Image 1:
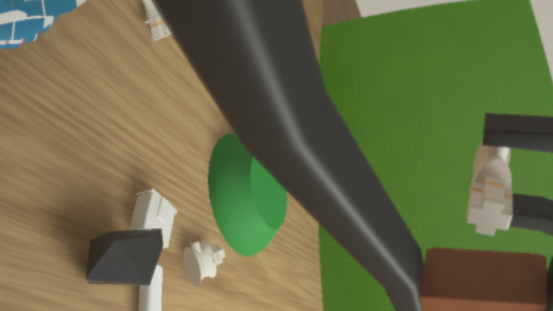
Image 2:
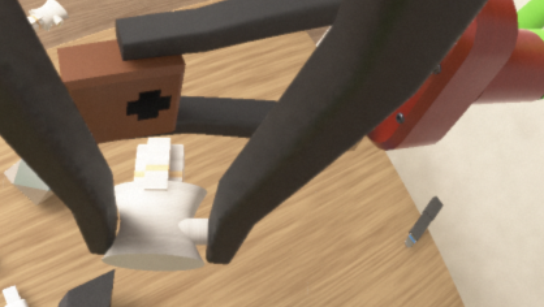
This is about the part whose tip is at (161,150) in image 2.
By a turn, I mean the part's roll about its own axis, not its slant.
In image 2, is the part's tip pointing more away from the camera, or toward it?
away
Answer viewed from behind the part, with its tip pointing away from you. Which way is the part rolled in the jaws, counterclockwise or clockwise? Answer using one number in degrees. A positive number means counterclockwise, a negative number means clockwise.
8
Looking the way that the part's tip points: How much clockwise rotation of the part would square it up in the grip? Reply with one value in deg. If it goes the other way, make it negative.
8
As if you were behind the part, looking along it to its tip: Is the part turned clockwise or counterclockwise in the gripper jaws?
counterclockwise
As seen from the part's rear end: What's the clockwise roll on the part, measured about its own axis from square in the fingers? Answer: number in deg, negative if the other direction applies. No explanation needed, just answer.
-8
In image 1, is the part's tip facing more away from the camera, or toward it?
toward
